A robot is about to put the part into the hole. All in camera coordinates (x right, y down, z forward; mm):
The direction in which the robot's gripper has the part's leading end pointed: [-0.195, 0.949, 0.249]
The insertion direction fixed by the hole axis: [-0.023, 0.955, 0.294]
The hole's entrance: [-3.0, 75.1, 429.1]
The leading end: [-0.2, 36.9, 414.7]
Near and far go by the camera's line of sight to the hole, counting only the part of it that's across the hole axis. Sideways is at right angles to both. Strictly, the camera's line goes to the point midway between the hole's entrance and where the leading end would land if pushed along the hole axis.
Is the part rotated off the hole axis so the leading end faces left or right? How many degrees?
Left, 10 degrees
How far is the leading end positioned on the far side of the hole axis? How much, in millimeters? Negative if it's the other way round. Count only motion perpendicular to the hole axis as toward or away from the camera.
-2.5
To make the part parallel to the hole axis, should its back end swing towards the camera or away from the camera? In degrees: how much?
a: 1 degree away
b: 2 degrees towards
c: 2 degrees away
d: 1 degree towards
b
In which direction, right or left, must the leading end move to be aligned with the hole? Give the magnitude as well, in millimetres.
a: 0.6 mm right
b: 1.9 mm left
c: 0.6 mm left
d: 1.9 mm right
b
